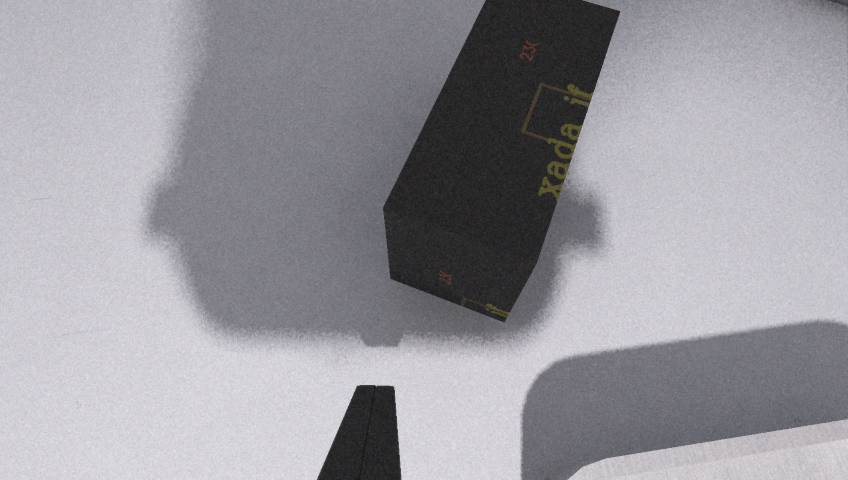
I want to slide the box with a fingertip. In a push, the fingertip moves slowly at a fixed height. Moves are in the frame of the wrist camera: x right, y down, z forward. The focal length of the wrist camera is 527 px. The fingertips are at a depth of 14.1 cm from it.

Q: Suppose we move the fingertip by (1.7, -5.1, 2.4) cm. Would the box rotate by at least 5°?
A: Yes
